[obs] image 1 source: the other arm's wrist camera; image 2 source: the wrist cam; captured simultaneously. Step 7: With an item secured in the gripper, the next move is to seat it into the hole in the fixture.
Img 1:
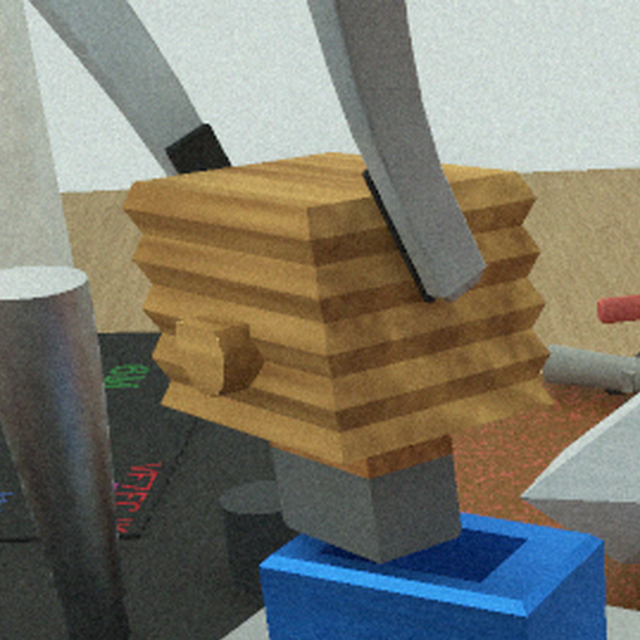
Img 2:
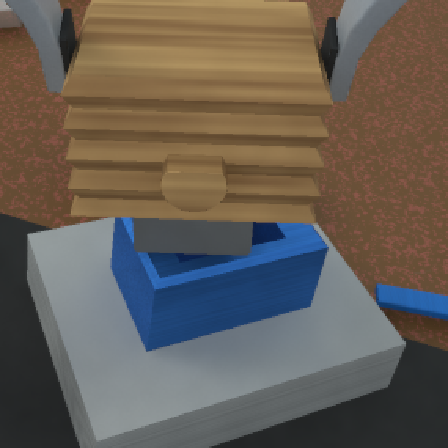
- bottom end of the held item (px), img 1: [372, 532]
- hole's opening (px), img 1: [423, 546]
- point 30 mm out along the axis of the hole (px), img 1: [409, 385]
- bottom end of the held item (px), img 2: [192, 232]
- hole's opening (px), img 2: [220, 226]
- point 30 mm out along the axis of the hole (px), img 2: [236, 142]
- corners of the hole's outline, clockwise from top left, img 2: [154, 214], [256, 193], [286, 237], [179, 262]
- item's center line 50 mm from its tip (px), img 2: [197, 77]
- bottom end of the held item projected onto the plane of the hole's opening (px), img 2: [191, 236]
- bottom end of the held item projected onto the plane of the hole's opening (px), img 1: [373, 541]

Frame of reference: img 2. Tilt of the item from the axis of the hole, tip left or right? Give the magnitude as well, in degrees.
right, 6 degrees

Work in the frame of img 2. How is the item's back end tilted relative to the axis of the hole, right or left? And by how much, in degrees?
left, 6 degrees

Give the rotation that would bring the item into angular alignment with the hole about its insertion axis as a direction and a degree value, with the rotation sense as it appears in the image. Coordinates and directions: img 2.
anticlockwise 24 deg

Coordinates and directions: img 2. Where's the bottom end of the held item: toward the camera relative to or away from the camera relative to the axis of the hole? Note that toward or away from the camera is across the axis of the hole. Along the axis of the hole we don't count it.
toward

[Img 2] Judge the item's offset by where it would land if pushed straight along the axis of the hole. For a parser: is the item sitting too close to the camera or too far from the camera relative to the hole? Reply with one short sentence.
It is too close to the camera.

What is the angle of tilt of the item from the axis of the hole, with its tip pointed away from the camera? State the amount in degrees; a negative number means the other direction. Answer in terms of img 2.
-1

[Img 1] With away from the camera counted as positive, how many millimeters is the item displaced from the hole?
4 mm
